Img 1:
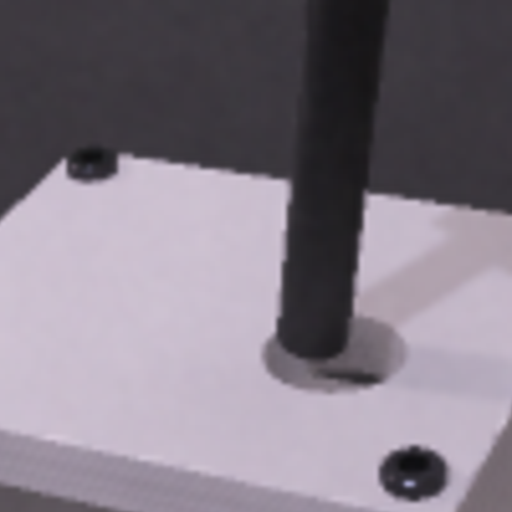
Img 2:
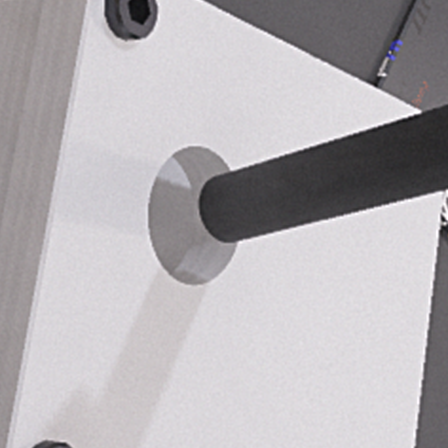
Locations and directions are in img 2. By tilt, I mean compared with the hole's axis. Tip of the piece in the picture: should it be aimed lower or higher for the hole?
higher

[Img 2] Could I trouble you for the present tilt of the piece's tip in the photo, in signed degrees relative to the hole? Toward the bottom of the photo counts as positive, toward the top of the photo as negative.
+10°

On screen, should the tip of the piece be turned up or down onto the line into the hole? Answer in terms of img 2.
up

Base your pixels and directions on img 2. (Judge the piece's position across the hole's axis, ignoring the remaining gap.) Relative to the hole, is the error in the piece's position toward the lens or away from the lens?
Away from the lens

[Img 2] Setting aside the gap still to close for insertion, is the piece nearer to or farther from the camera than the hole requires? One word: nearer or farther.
farther

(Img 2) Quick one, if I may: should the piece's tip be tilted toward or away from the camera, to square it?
Toward

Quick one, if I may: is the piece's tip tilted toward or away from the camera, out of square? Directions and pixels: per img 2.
Away

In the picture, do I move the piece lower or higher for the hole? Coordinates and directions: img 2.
Move it lower in the picture.

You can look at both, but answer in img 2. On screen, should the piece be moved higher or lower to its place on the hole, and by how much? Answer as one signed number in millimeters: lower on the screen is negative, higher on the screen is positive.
-0.8 mm
